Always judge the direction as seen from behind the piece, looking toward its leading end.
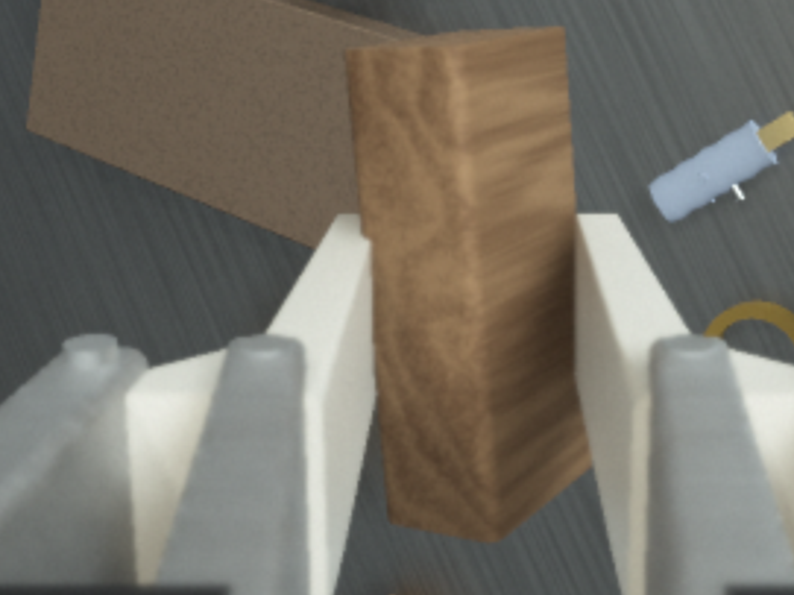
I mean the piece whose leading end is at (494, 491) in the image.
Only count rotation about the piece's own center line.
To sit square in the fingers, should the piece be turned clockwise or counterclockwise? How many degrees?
31 degrees counterclockwise
